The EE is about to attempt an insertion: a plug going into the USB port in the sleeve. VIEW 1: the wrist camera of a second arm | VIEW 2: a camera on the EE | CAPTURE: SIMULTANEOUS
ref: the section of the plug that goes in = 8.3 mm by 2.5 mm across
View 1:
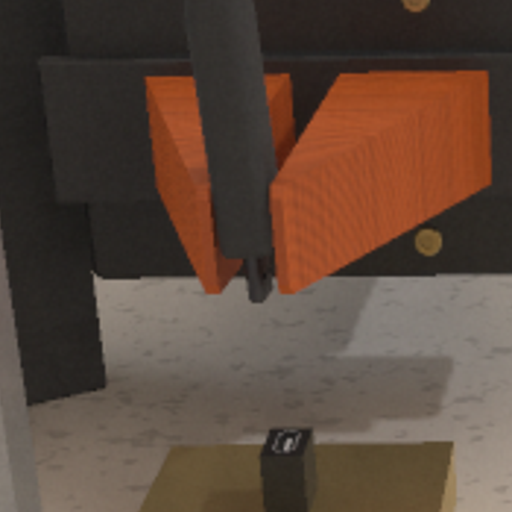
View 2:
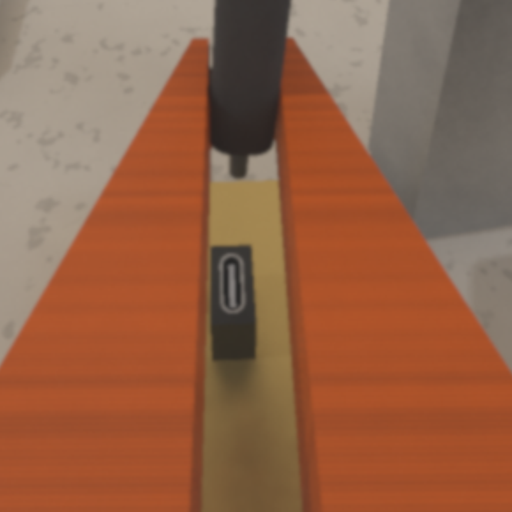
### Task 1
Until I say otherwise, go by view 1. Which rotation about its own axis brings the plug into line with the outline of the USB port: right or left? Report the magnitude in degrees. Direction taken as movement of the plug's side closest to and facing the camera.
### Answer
Right, 2°
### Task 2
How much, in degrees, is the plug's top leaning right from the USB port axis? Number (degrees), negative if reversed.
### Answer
-3
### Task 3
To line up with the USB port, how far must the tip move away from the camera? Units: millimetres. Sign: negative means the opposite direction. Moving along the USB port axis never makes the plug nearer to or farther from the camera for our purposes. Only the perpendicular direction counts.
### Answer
3.5
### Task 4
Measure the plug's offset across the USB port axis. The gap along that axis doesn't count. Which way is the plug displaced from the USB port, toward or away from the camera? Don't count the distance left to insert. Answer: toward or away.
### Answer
toward
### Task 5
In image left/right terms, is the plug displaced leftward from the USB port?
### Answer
Yes
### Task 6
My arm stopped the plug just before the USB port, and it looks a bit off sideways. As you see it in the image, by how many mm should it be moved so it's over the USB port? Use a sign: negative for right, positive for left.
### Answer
-1.8 mm
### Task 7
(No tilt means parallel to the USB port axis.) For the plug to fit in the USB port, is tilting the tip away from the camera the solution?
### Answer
Yes
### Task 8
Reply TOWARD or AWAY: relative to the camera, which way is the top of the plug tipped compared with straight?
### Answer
AWAY
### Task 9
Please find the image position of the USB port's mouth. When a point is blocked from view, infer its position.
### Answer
(286, 441)
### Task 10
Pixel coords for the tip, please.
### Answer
(261, 296)
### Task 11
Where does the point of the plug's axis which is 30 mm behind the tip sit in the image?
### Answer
(230, 80)
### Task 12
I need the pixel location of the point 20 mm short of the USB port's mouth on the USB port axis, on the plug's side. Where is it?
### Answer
(275, 311)
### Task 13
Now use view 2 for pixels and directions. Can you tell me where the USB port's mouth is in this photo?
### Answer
(232, 282)
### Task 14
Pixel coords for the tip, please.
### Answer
(237, 155)
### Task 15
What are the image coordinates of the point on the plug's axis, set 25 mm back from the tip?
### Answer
(249, 9)
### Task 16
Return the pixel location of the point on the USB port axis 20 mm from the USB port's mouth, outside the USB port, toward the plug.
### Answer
(230, 194)
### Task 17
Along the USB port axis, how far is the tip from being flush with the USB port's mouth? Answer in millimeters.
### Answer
23.3 mm
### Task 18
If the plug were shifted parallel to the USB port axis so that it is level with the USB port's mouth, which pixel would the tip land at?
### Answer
(238, 259)
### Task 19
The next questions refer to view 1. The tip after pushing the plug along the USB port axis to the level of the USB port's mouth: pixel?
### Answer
(275, 450)
